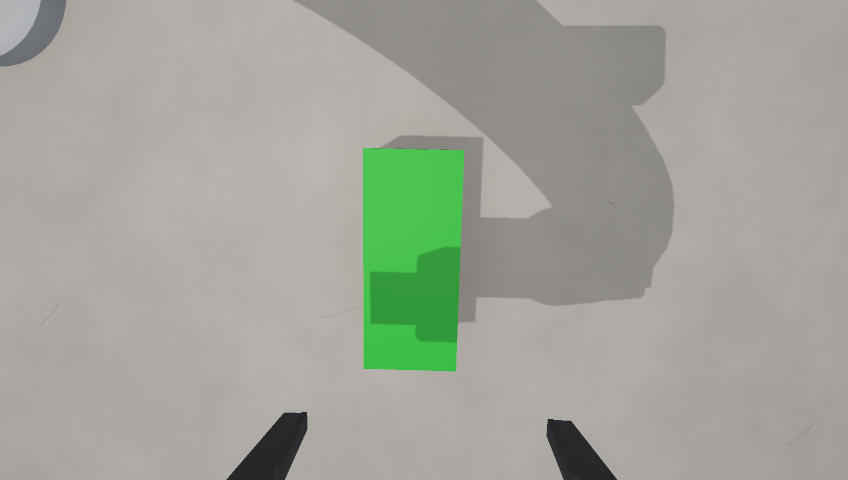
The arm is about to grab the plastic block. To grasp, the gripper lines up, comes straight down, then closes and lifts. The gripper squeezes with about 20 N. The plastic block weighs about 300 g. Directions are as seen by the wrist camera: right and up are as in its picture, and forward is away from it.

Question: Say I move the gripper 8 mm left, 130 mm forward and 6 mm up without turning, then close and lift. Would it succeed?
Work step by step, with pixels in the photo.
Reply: Open fingertips: (348, 324) and (473, 327)
Their height above the table: 28 mm
Way in: clear.
The fingers overlap it by 38 mm from their tips.
Width at the pads: 46 mm
Once gripped, the pads press on it head-on.
Weight: about 300 g
Center of mass: (414, 250), 46 mm horizontally from the middle of where it's gripped
The pads can hold that.
Answer: Yes
